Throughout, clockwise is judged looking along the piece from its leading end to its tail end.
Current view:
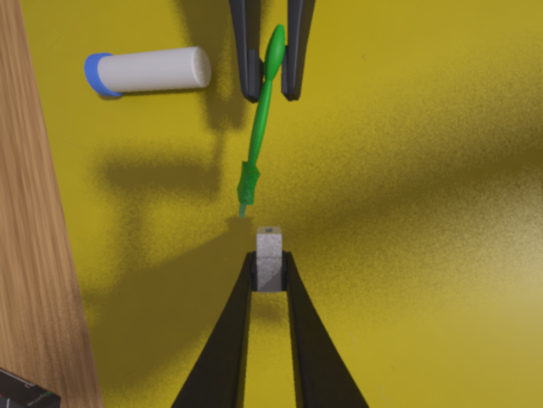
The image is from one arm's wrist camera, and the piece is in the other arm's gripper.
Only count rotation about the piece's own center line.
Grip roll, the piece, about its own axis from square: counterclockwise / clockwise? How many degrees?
26 deg clockwise
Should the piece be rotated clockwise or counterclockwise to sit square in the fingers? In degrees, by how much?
26 deg counterclockwise
